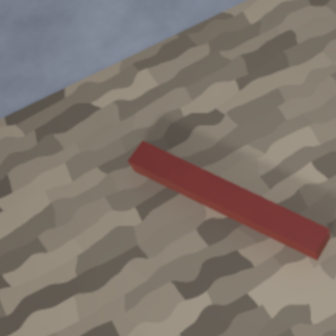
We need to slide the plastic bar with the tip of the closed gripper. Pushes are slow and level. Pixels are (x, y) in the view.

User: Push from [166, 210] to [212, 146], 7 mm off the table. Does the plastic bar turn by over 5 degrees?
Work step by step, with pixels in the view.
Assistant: In the view, it goes mostly up.
The center of mass is at [227, 198].
The push's line passes left of the center of mass.
Pushing up, left of the center of mass, turns it clockwise.
Answer: Yes
